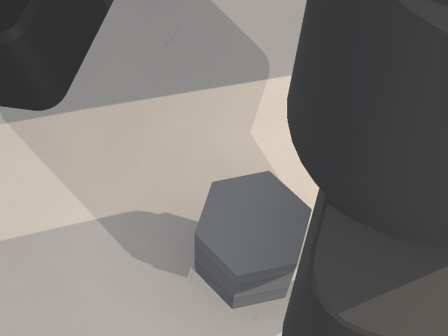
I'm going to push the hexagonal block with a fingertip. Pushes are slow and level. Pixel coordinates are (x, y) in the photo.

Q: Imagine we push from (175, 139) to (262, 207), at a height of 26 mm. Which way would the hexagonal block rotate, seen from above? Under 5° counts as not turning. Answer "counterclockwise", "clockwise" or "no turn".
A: clockwise

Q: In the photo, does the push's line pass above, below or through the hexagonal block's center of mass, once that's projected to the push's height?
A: Above it

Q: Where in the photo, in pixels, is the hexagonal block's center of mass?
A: (250, 241)
